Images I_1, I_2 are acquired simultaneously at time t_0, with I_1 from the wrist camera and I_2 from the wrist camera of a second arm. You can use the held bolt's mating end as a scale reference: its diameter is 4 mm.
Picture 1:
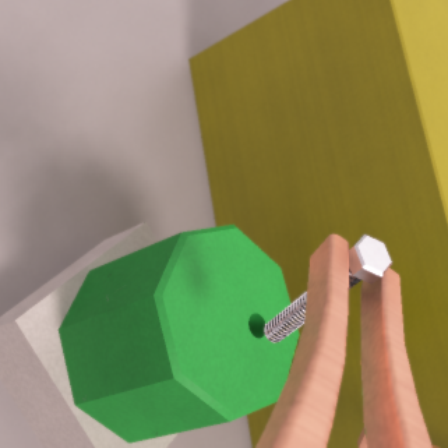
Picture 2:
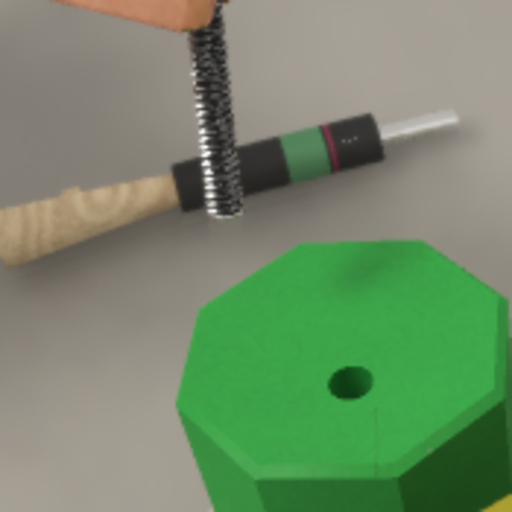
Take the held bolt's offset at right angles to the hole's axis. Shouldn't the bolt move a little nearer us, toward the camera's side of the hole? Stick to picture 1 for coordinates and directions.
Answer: No

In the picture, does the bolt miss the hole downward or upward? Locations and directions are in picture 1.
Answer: It misses downward in the picture.

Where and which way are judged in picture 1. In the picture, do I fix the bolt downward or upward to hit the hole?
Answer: Fix it upward in the picture.

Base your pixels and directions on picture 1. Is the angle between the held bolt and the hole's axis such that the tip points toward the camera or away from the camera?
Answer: away

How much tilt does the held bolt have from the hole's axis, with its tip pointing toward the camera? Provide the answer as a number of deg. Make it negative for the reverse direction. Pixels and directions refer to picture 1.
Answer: -11

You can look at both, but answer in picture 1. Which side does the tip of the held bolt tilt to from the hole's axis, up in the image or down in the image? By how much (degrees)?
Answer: 13° down

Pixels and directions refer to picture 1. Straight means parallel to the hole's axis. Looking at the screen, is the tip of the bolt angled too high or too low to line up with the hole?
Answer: Too low
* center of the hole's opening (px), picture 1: (257, 325)
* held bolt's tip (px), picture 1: (273, 332)
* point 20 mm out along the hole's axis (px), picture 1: (332, 303)
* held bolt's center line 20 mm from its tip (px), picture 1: (336, 283)
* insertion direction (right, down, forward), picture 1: [-0.75, 0.36, 0.56]
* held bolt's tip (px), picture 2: (226, 213)
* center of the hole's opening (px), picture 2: (350, 382)
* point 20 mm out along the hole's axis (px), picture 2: (322, 248)
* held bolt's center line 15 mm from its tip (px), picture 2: (211, 81)
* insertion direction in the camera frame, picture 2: [0.08, 0.58, 0.81]
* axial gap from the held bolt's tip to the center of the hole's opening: 17 mm
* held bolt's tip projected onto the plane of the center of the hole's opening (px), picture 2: (255, 324)
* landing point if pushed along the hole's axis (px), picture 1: (207, 351)

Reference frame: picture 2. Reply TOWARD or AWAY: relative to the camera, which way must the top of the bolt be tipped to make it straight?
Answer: TOWARD

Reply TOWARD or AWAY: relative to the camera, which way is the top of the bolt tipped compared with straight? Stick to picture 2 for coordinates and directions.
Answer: AWAY
